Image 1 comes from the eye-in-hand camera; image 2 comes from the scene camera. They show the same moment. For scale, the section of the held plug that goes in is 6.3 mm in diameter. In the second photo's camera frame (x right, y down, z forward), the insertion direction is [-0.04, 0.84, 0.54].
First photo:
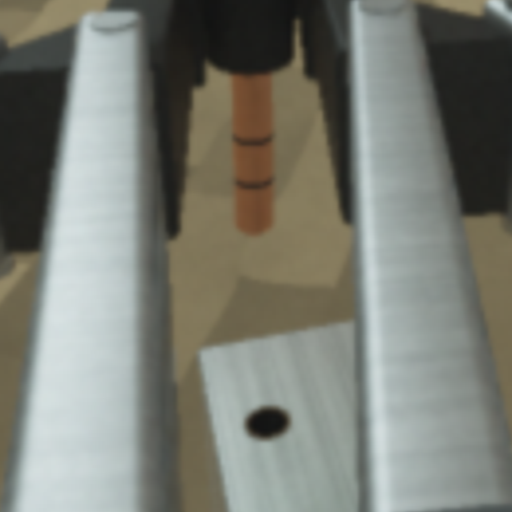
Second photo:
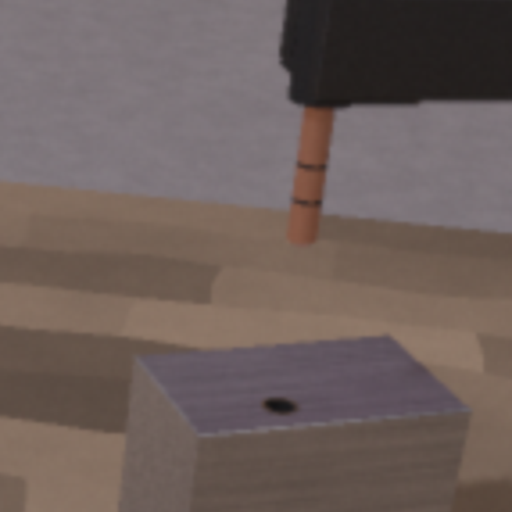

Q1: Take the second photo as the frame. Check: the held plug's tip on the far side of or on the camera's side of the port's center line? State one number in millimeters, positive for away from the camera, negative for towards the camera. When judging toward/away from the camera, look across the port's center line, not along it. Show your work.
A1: The second photo: leading end at [301, 242], port at [280, 406]
The first photo: leading end at [254, 228], port at [267, 422]
Let g be the gap along the axis, d the offset away from the second photo's camera, and s the offset to the right in the second photo
s ≈ -0.8 mm
In the second photo it looks 34.1 mm out along the axis: 0.9 g + 0.44 d = 34.1
In the first photo it looks 0.0 mm across the axis (right is positive): 0.94 d - 0.34 s = 0.0
Solving: g = 38.0 mm, d = -0.3 mm
Answer: -0.3
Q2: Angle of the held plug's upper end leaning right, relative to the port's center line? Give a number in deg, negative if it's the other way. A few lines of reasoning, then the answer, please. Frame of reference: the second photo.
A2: Leading end at [301, 242]
20 mm back along its center line: [314, 148]
If it were straight, that would be at [315, 150]
The difference has a component of 1.2 px left
At about 4.98 px/mm, that's 1.2 / 4.98 = 0.2 mm
Its upper end leans asin(0.2 / 20) = 1° that way, so its leading end points right
Answer: -1
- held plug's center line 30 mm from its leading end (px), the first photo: [251, 57]
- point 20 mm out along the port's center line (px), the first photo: [261, 325]
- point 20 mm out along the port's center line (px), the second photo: [292, 322]
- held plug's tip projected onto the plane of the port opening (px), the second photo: [276, 406]
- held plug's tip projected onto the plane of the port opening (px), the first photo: [267, 419]
